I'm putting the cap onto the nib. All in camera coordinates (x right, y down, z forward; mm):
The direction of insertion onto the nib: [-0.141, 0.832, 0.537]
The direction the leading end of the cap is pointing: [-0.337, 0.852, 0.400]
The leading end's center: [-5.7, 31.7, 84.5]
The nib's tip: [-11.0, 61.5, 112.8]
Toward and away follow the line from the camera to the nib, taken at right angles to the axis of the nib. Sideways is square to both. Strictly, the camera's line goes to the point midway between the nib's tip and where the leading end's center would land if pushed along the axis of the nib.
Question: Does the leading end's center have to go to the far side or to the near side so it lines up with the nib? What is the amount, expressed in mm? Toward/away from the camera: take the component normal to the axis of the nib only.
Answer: Far side, 8 mm
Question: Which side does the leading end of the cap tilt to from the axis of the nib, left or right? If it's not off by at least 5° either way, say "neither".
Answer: Left
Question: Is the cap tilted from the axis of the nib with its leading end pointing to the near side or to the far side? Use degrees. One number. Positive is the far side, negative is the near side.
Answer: -8
